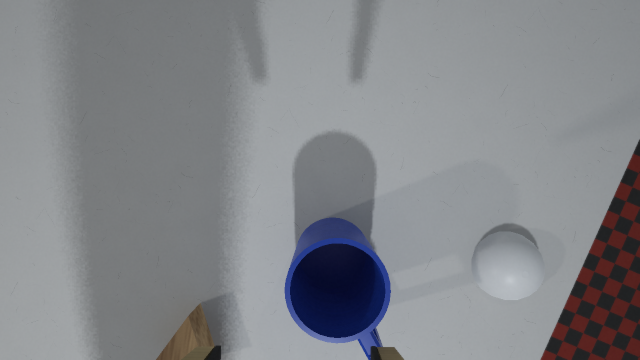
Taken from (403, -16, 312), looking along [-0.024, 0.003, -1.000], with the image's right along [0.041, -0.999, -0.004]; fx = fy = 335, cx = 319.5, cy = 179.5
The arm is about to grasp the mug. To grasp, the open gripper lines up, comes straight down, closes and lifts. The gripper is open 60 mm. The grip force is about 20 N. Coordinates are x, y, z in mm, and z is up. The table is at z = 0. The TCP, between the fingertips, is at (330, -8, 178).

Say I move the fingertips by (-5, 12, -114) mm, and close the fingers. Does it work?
Yes.
